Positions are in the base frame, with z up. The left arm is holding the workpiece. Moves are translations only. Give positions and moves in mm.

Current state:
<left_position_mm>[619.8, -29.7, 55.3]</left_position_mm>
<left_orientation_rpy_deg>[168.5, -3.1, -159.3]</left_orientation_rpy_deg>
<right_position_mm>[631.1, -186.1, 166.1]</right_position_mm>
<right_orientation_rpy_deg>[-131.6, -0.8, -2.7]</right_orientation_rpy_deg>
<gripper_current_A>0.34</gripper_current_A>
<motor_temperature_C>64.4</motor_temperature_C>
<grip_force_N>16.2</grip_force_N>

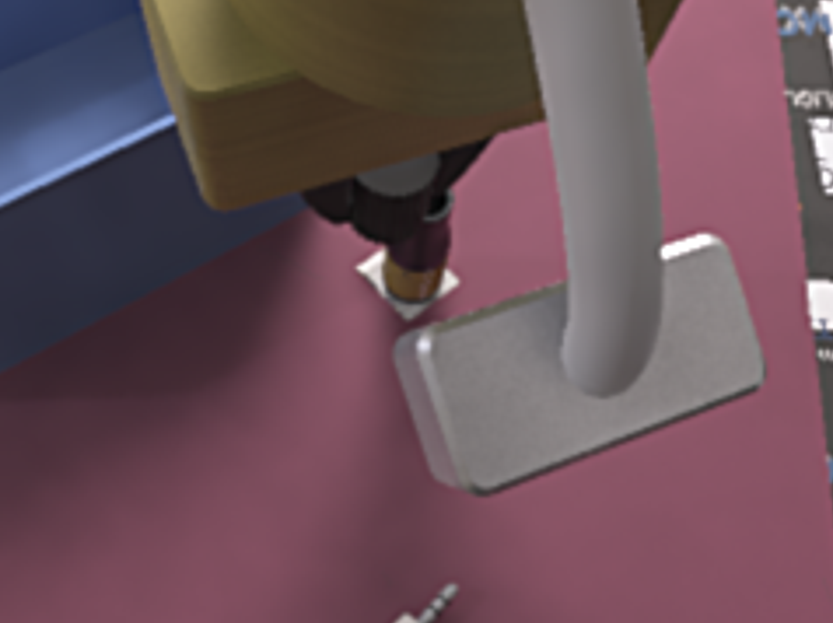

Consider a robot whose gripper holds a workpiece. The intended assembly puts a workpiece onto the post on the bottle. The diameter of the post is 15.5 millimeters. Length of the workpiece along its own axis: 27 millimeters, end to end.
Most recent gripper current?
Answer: 0.34 A
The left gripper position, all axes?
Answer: [619.8, -29.7, 55.3]
